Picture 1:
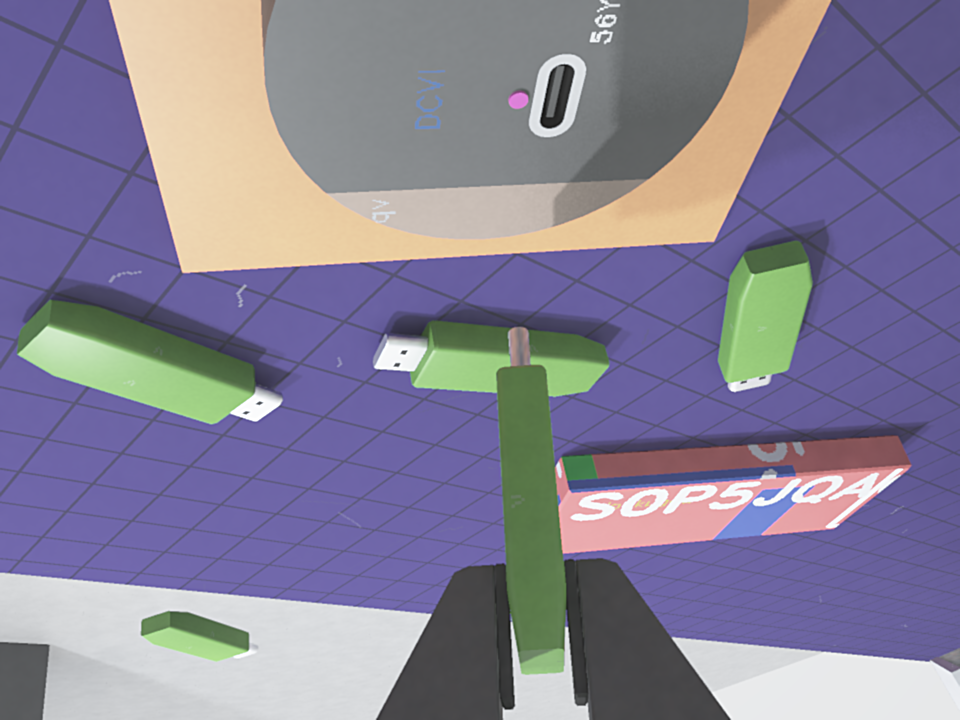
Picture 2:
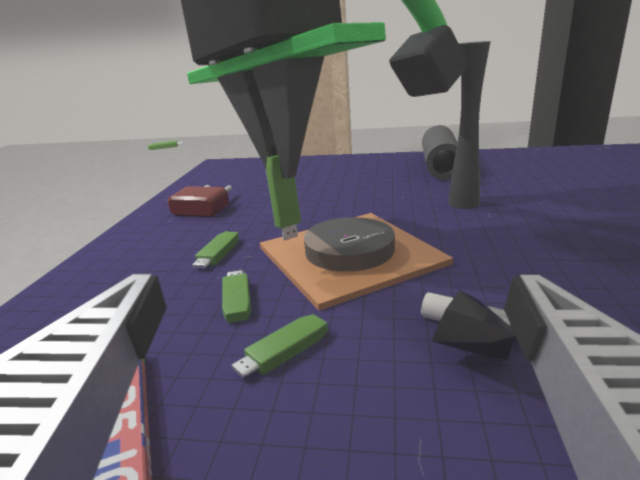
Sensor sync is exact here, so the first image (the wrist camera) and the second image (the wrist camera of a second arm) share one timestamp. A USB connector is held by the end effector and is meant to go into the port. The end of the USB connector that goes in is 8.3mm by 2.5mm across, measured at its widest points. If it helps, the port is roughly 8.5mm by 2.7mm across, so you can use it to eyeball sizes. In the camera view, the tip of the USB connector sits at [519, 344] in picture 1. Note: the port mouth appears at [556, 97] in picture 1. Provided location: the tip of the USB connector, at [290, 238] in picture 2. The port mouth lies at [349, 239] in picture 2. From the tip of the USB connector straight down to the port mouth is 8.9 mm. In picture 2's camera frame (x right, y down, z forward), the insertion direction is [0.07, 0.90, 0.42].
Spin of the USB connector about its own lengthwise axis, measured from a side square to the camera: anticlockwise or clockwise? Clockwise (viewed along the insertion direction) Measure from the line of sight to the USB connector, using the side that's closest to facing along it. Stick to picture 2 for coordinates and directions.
Anticlockwise
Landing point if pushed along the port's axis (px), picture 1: [506, 290]
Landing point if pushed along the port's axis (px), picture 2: [292, 254]
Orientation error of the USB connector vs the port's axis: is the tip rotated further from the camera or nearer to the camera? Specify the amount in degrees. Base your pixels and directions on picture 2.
Nearer, 7.0 degrees
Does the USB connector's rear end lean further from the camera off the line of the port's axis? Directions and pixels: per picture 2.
Yes
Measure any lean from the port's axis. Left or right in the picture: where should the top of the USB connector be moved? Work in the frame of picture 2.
Right
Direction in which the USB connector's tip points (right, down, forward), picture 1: [-0.03, -0.83, 0.56]
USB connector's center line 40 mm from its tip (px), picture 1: [541, 660]
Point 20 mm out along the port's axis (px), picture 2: [348, 203]
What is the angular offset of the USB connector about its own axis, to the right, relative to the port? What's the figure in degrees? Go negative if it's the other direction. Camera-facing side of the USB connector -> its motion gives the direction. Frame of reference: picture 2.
10.5
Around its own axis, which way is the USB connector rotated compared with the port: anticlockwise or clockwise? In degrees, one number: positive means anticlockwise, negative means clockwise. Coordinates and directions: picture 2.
10.5
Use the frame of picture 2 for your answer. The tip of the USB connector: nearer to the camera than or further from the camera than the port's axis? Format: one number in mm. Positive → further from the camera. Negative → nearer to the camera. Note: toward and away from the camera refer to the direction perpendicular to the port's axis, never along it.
-12.7
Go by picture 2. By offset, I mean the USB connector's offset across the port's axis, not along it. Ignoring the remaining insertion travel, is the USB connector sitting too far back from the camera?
No.
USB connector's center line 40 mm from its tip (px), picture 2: [277, 156]
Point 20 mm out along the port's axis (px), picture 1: [602, 242]
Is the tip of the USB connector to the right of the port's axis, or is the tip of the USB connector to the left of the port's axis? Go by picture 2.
Left
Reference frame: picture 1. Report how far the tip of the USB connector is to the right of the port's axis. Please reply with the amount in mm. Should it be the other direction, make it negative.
-11.4
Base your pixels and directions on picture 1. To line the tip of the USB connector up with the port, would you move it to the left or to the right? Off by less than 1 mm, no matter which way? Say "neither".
Right
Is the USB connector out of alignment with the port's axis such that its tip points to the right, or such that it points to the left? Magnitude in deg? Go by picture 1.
Right, 7.1 degrees
